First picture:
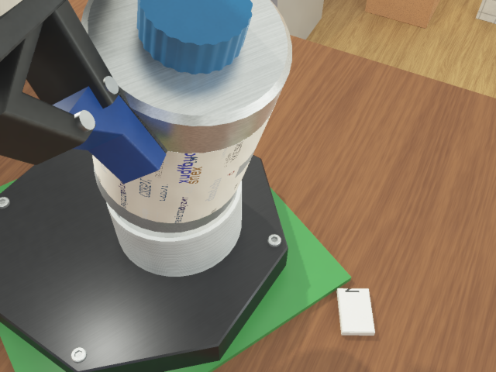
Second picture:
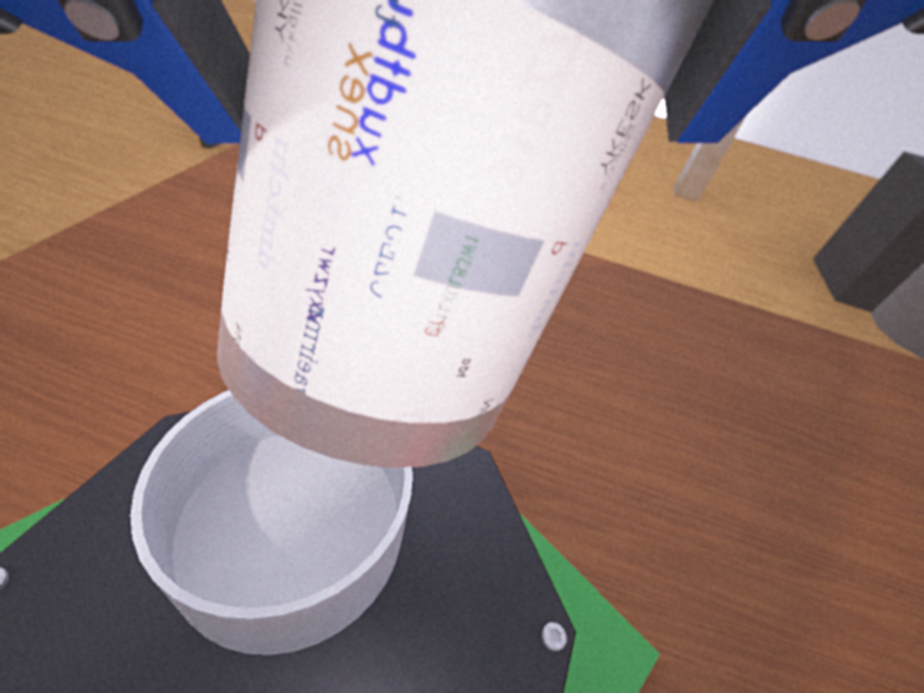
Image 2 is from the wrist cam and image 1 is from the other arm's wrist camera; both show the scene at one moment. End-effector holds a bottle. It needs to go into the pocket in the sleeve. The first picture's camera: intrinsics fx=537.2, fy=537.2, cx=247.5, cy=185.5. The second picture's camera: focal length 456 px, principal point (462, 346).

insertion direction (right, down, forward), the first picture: [-0.01, 0.62, 0.78]
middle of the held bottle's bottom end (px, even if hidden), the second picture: (368, 369)
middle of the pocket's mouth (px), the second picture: (283, 473)

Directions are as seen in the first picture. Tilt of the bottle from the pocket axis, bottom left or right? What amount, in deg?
8 deg left

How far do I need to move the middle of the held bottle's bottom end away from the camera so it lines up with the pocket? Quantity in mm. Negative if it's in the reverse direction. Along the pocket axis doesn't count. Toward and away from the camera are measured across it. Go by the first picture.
21

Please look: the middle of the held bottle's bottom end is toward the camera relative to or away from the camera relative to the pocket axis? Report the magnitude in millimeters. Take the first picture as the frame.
21 mm toward
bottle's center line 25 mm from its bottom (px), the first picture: (173, 136)
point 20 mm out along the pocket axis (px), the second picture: (275, 429)
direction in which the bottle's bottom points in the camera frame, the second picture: [-0.35, 0.81, 0.47]
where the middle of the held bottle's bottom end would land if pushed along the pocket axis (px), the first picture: (177, 218)
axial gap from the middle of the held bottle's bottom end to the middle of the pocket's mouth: 37 mm
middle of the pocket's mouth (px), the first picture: (173, 184)
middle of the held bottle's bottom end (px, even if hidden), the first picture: (168, 167)
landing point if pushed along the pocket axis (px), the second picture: (364, 458)
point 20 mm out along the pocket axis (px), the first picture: (169, 157)
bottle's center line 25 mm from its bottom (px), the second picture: (400, 268)

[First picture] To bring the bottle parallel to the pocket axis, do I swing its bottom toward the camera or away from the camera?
toward
